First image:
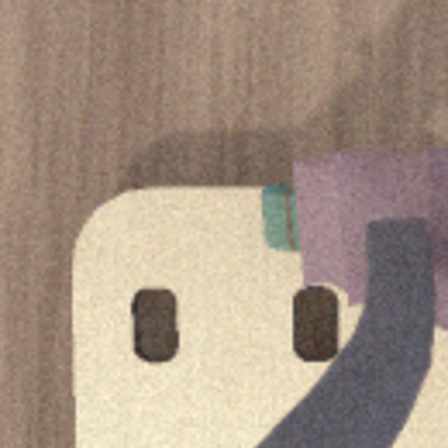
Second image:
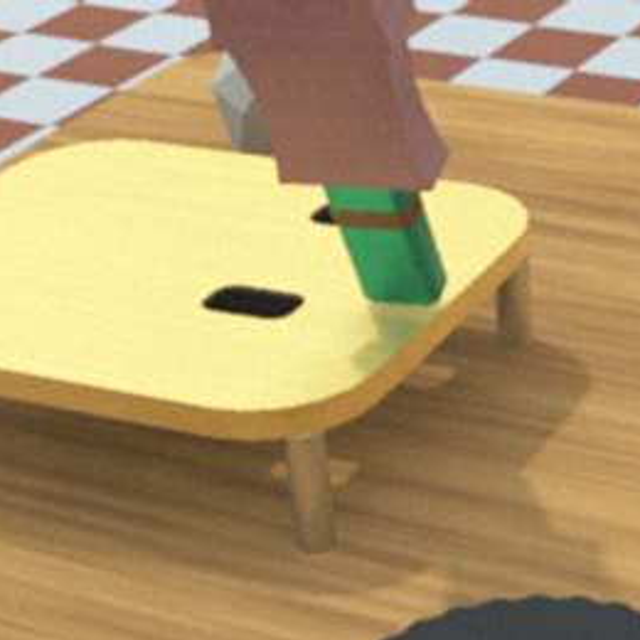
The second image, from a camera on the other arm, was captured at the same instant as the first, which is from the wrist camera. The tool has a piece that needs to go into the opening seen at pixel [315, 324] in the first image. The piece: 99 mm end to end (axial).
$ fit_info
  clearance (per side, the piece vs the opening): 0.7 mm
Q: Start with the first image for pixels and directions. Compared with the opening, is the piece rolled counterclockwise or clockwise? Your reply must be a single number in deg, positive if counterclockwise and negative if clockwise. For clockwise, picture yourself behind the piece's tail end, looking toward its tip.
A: 5.0

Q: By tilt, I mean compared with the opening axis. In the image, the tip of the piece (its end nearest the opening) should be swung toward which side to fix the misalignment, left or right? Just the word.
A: right

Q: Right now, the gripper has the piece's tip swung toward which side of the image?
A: Left

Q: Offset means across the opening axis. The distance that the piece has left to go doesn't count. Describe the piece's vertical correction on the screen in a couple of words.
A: Move it down

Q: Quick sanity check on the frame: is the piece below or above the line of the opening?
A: Above

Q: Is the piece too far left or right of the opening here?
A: left

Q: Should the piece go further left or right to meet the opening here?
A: right

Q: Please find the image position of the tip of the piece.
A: (277, 216)

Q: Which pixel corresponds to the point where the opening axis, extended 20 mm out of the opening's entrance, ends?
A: (312, 338)

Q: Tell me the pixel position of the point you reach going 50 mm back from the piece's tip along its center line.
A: (392, 229)

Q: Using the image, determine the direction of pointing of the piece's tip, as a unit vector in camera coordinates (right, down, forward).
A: [-0.36, 0.04, 0.93]

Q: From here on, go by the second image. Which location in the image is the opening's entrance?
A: (253, 302)

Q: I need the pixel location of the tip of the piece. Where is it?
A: (406, 288)

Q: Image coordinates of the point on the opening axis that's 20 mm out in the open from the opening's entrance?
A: (233, 151)

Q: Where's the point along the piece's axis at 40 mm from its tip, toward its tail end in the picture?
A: (315, 32)

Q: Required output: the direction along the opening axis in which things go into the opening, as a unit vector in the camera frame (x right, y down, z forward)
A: [0.06, 0.82, 0.57]

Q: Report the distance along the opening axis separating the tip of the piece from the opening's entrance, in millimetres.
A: 2 mm

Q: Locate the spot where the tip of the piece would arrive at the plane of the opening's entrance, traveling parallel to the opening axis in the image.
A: (407, 302)

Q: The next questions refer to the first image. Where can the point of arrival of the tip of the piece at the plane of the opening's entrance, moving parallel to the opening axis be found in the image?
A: (278, 216)
